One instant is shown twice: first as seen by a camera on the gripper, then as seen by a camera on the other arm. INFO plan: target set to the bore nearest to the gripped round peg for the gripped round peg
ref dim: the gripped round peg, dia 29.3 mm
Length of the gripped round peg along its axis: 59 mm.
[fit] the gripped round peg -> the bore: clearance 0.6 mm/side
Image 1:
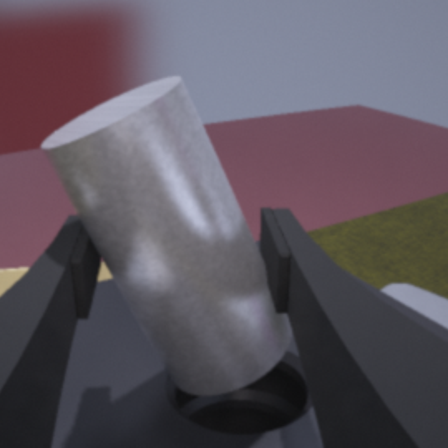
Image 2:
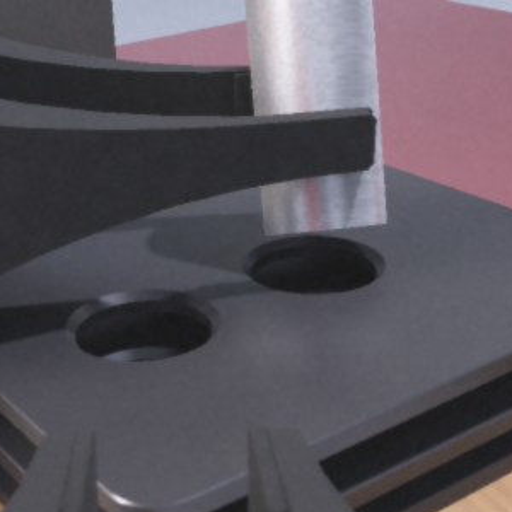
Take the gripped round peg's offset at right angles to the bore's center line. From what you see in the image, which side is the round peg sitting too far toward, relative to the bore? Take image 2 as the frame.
The right
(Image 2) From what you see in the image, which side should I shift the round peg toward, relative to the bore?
The left
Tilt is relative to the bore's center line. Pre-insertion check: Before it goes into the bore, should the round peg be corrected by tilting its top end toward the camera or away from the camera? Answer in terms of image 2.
Its top end should be tilted 22° toward the camera.
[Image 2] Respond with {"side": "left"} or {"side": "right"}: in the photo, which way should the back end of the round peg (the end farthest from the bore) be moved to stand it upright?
{"side": "right"}
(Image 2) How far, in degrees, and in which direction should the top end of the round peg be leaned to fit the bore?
6° to the right
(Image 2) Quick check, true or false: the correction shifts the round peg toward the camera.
True
